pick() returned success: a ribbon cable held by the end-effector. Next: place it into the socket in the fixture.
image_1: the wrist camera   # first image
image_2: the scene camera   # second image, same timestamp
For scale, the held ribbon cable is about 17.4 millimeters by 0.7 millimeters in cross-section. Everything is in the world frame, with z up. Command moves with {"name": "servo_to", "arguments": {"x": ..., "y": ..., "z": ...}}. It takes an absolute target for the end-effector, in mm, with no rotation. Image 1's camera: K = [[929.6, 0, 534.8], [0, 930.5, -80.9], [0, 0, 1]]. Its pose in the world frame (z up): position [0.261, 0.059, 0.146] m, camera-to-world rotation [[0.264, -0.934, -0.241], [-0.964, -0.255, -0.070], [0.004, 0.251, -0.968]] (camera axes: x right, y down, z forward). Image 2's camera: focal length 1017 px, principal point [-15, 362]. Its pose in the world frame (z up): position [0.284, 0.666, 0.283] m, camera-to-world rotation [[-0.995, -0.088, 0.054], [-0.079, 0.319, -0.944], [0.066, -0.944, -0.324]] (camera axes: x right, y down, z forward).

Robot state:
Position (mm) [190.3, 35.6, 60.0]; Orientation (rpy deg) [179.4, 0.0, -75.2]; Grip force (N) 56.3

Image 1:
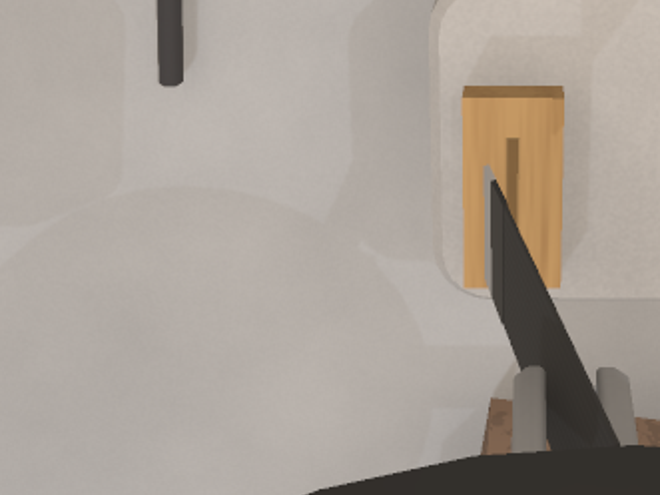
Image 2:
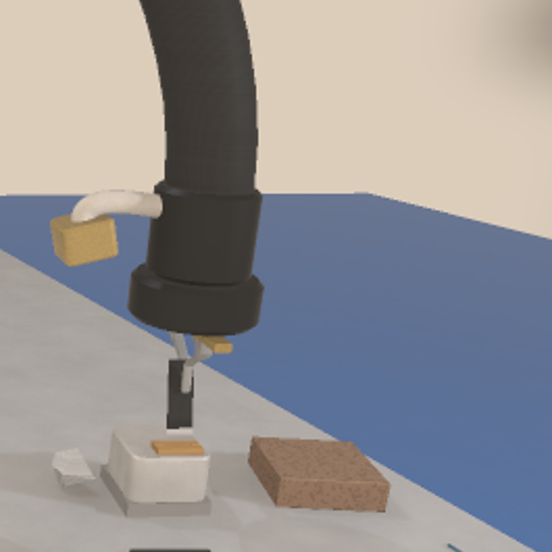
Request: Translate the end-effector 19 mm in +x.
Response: {"name": "servo_to", "arguments": {"x": 209.3, "y": 35.6, "z": 60.0}}
